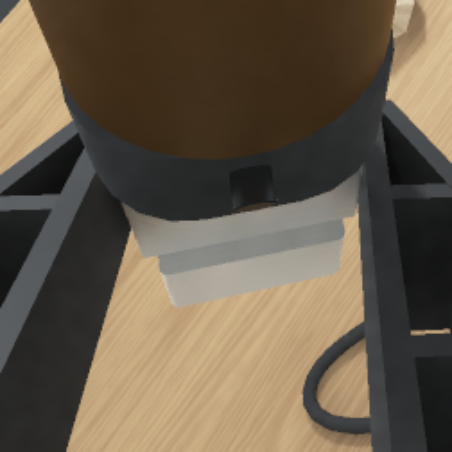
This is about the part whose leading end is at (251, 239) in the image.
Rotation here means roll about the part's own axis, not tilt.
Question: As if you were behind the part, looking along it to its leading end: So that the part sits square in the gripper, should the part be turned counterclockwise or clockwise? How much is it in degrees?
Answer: 10° clockwise
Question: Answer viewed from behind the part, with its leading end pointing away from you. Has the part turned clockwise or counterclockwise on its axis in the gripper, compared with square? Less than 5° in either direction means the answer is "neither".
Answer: counterclockwise
